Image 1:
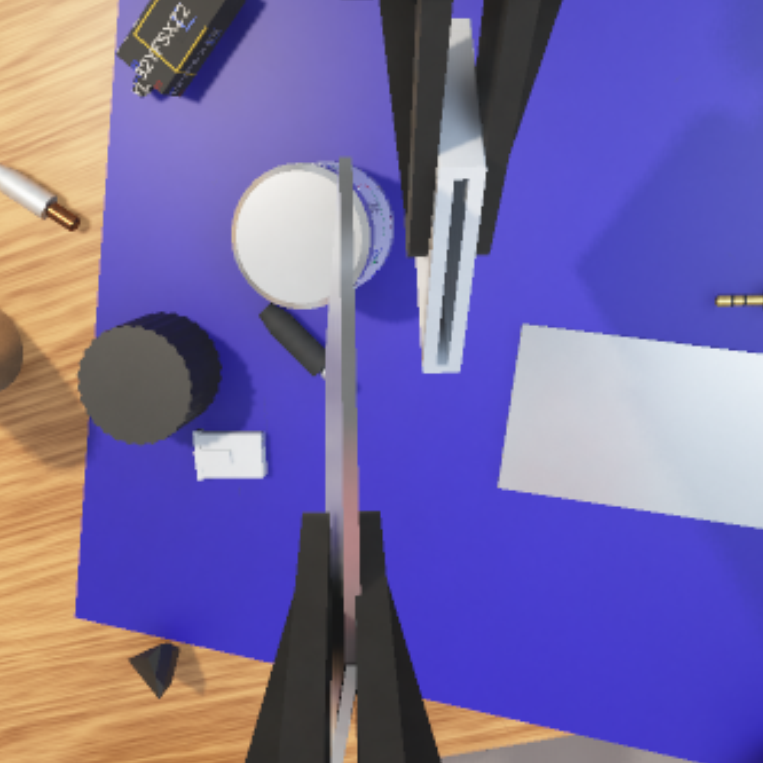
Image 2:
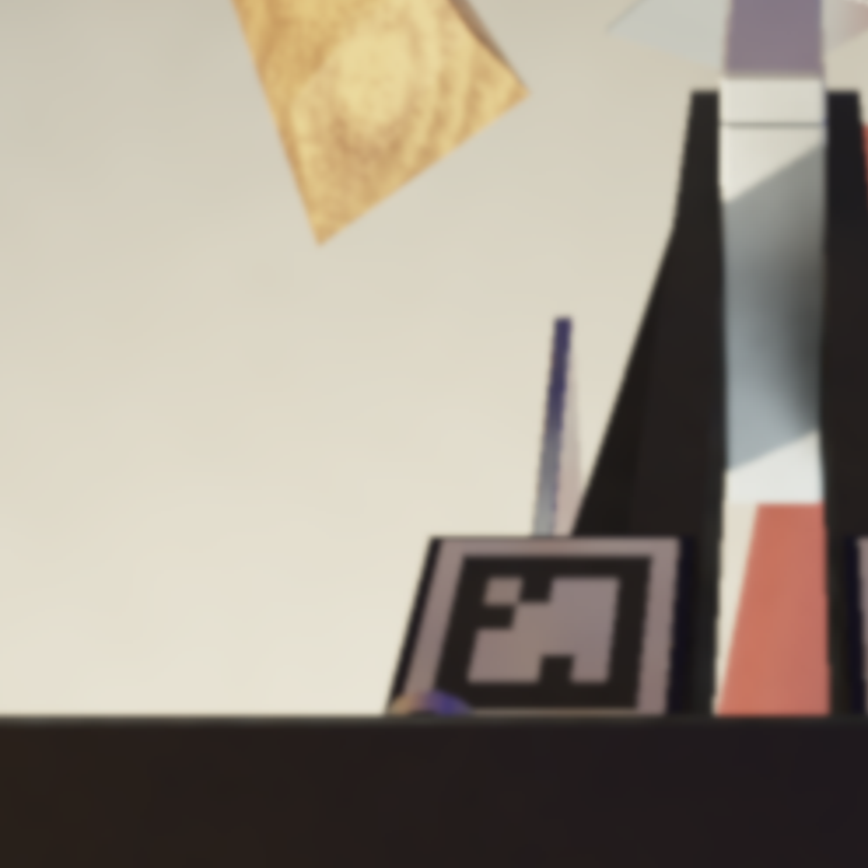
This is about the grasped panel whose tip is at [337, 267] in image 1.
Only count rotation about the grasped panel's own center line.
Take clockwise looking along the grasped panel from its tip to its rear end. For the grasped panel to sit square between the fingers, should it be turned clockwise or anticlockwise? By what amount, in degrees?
4.0° clockwise

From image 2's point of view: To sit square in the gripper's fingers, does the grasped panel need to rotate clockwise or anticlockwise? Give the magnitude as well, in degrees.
4.0° clockwise

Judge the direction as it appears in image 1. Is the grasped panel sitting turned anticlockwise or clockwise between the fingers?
Clockwise
